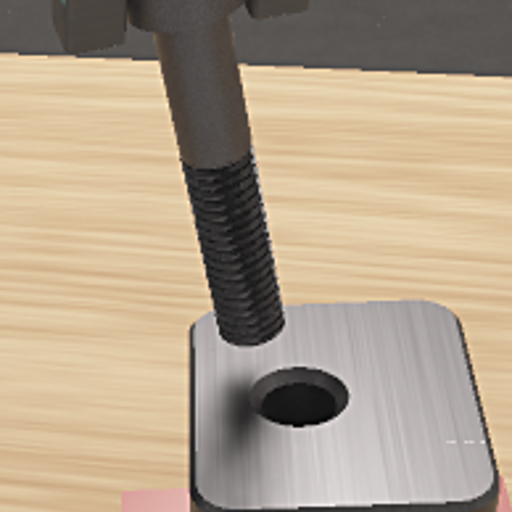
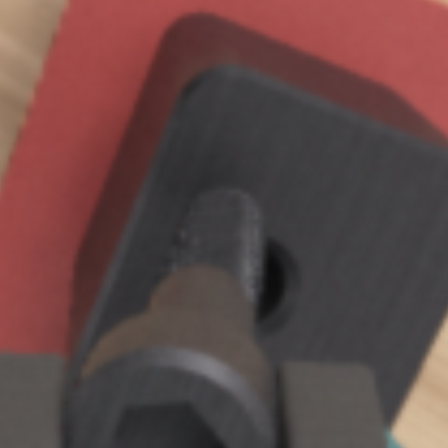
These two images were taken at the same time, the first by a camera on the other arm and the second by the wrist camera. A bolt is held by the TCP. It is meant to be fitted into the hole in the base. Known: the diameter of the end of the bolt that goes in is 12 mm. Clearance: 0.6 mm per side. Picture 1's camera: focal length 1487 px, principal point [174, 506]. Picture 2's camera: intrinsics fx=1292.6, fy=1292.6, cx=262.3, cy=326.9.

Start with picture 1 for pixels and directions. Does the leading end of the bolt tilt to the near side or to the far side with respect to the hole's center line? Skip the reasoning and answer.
Far side
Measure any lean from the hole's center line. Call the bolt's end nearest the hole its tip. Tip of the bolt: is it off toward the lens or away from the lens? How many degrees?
Away from the lens, 3°
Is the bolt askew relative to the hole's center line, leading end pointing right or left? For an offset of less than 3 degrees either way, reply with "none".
Right
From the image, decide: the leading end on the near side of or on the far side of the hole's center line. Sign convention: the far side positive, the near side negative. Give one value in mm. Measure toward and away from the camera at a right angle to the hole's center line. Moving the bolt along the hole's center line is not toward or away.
+9
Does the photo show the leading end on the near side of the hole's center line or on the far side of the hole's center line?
Far side
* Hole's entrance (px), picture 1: [299, 396]
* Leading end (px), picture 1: [252, 327]
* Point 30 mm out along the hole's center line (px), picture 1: [300, 245]
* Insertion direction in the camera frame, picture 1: [0.05, 0.75, 0.66]
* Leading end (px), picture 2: [224, 228]
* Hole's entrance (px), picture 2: [243, 288]
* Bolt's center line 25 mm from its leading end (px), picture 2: [209, 285]
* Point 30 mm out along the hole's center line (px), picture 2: [266, 366]
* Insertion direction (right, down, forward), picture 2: [-0.11, -0.35, 0.93]
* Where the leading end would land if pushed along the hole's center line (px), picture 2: [219, 212]
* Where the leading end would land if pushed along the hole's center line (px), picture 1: [253, 366]
